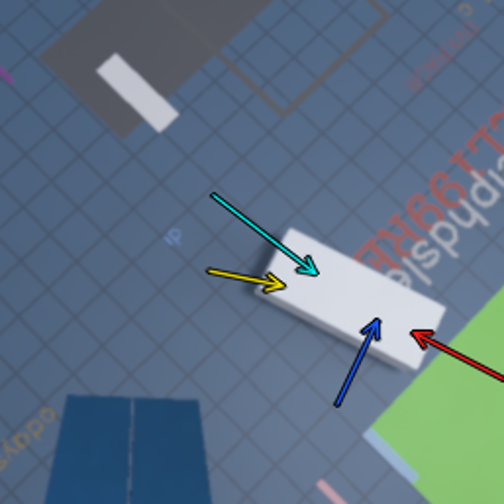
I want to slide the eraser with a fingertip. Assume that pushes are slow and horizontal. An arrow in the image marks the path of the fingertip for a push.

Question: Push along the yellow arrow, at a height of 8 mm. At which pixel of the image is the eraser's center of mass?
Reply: [347, 300]

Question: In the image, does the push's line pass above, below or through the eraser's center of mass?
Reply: Through it

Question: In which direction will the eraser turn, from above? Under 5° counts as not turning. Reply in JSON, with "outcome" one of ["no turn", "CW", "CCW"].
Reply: {"outcome": "no turn"}
